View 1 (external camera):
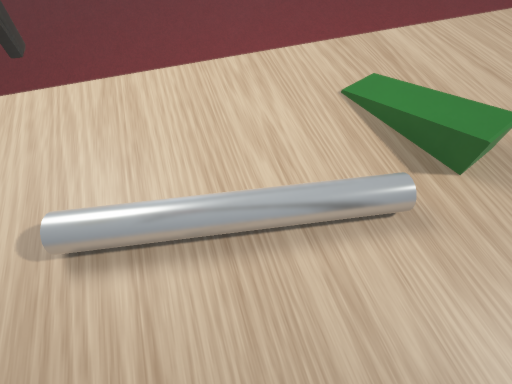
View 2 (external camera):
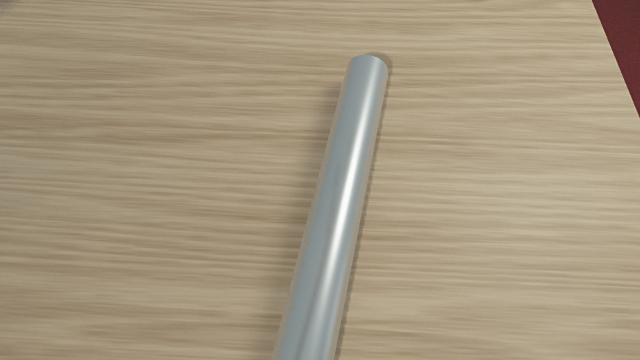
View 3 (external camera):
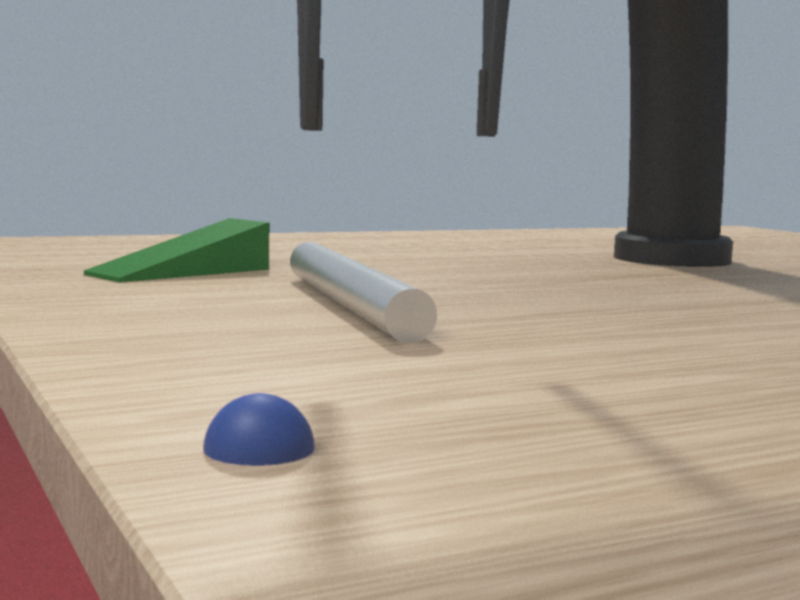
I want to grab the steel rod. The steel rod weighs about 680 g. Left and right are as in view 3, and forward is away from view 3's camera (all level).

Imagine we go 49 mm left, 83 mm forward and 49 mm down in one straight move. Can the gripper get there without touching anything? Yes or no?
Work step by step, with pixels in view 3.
Path of the gripper's tip: (402, 133) to (305, 227)
Height above the table: 89 mm to 39 mm
Nothing is in the way.
Answer: Yes
